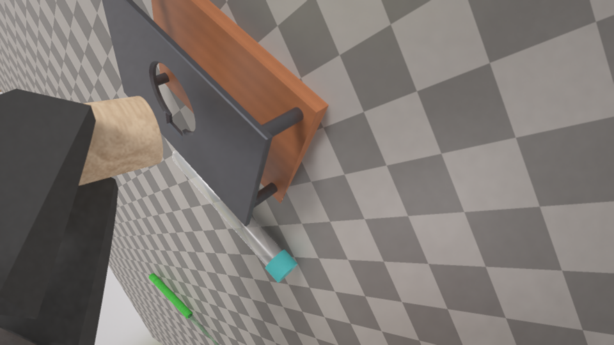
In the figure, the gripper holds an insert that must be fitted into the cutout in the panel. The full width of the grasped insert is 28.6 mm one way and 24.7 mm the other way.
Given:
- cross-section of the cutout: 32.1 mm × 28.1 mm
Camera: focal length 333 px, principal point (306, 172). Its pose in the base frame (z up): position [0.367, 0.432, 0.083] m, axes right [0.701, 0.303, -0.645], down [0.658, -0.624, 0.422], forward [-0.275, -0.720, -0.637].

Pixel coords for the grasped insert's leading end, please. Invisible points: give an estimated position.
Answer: (147, 131)
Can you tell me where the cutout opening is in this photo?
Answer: (171, 100)
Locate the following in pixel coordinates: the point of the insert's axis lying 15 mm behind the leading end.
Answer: (100, 140)
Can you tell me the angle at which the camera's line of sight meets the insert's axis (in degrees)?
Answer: 72 degrees
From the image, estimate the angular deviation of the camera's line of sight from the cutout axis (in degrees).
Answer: 69 degrees
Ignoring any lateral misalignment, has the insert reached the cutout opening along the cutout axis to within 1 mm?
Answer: No
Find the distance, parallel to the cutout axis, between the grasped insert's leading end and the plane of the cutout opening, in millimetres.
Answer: 14.9 mm
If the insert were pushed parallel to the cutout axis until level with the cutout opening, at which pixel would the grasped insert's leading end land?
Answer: (183, 115)
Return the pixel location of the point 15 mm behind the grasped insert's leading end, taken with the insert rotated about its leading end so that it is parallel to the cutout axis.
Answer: (104, 149)
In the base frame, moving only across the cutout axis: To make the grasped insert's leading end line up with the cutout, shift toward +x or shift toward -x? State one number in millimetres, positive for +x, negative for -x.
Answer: -7.5
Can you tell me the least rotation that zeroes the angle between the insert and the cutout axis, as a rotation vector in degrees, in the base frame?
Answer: [10, 7, 1]
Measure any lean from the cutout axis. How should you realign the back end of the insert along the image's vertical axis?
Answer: Tilt it down
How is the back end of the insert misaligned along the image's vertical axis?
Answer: Tilted up
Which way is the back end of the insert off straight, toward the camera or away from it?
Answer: Toward the camera, by 3°.
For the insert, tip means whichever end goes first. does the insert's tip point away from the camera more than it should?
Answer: yes
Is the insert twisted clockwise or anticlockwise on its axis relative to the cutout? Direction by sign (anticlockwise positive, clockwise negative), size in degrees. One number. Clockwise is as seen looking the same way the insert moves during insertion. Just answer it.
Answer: 0
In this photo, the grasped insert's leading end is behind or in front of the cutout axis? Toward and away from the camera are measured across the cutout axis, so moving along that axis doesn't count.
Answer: In front
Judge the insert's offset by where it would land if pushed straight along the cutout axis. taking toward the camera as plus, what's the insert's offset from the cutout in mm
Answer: +3.9 mm
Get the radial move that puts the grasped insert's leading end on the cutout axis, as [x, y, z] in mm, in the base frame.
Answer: [-7.5, 1.5, 0.1]
